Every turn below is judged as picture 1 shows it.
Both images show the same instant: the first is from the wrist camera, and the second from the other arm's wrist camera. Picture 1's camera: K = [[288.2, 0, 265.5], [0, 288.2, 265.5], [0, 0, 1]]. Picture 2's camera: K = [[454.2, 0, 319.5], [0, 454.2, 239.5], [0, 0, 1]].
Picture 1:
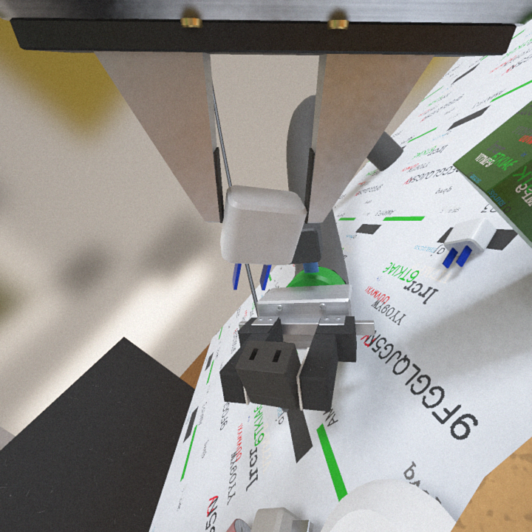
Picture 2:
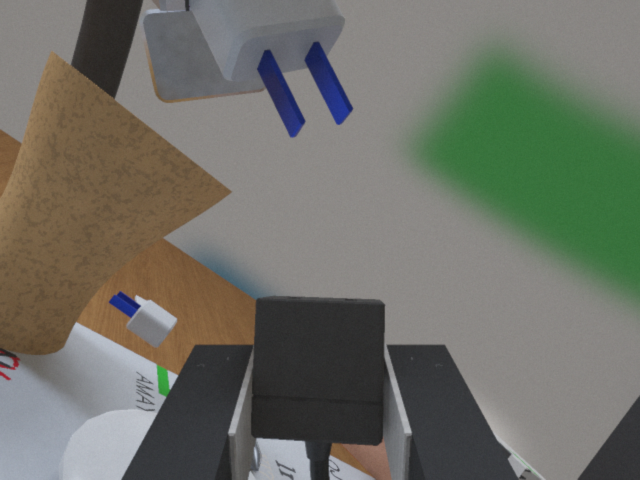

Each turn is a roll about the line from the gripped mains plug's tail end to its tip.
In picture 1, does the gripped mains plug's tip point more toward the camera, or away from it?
away
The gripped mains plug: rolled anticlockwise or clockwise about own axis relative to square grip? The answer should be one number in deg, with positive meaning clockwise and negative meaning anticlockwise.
-10
